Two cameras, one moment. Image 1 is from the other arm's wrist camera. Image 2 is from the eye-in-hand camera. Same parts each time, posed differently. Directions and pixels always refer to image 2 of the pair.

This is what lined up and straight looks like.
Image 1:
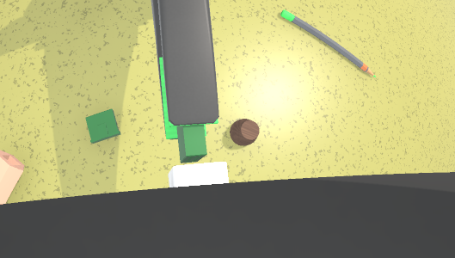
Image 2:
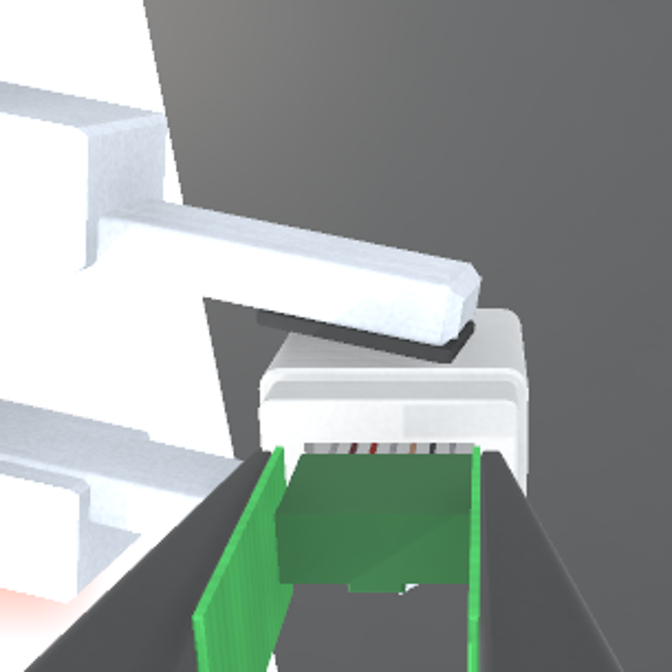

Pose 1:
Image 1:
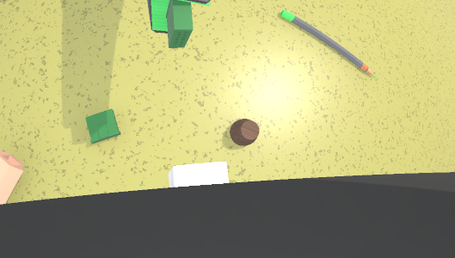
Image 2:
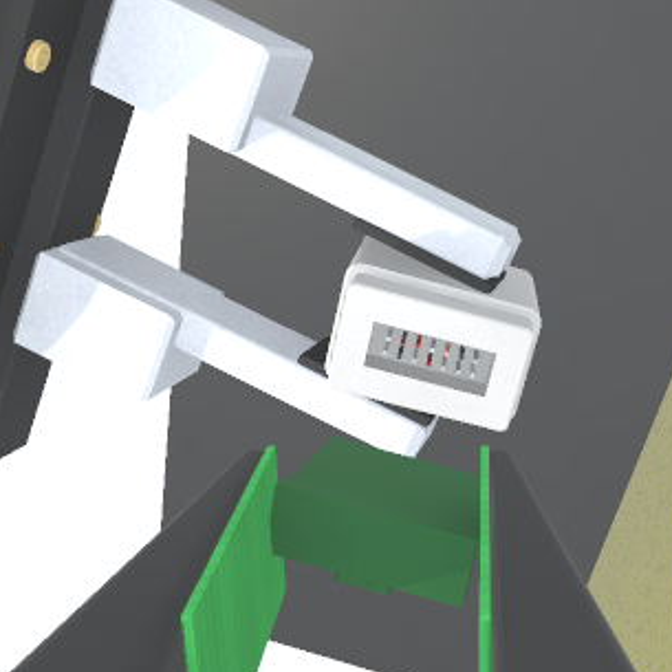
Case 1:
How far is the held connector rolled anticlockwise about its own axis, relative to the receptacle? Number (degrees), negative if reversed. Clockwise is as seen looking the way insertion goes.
2
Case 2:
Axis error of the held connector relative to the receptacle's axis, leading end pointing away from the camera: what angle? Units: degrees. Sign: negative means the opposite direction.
0
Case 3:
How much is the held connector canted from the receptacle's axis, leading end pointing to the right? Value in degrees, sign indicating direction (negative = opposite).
10
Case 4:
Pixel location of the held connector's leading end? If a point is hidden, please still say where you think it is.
[409, 486]
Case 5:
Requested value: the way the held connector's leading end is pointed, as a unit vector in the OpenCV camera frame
[0.16, -0.35, 0.92]
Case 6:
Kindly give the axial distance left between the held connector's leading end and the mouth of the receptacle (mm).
56.8 mm

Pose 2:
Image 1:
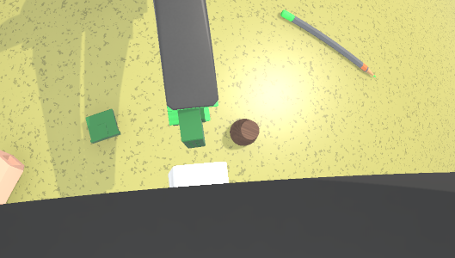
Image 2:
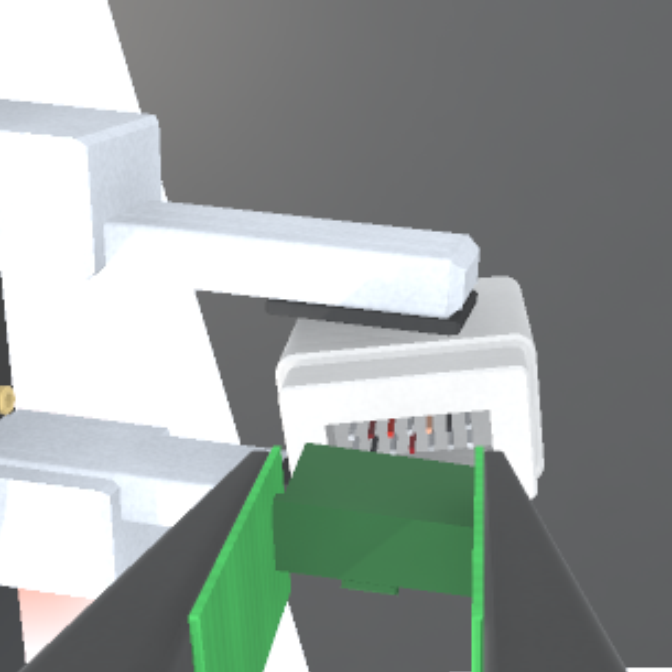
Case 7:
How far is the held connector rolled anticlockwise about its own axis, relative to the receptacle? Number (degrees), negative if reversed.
-14
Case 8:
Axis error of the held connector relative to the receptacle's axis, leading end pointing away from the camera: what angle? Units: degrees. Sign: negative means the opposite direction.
1
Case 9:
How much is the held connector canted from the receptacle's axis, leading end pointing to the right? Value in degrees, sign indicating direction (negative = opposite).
2
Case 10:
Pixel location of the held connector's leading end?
[388, 482]
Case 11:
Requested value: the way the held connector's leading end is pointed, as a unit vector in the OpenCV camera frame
[0.00, -0.39, 0.92]
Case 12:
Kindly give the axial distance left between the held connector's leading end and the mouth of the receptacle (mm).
8.7 mm

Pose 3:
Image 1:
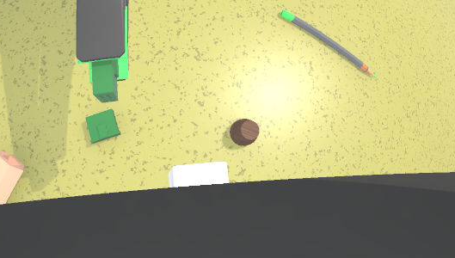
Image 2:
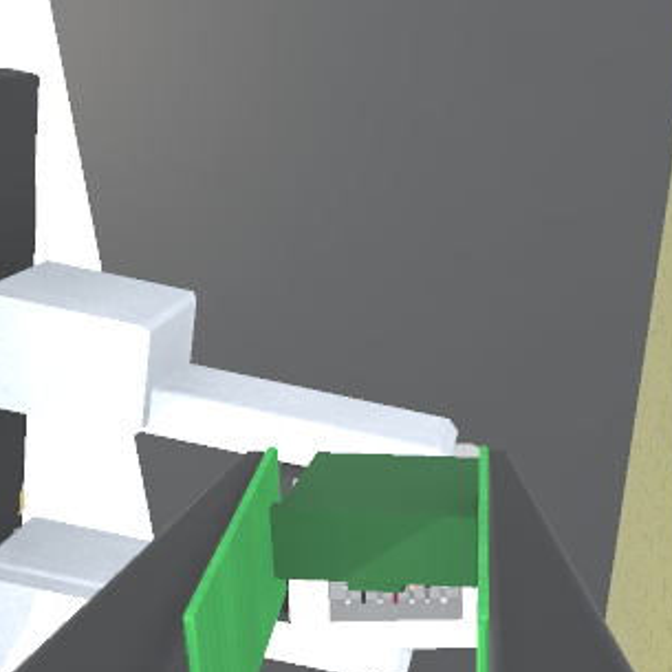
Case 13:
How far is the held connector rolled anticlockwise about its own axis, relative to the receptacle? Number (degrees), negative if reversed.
2
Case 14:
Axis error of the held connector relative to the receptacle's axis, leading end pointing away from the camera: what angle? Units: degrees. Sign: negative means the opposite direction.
1
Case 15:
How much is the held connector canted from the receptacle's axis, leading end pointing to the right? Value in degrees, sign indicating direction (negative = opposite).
11
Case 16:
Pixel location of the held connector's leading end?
[403, 483]
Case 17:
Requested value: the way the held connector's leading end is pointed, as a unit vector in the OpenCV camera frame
[0.10, -0.38, 0.92]
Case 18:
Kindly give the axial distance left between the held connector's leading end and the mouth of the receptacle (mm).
31.6 mm
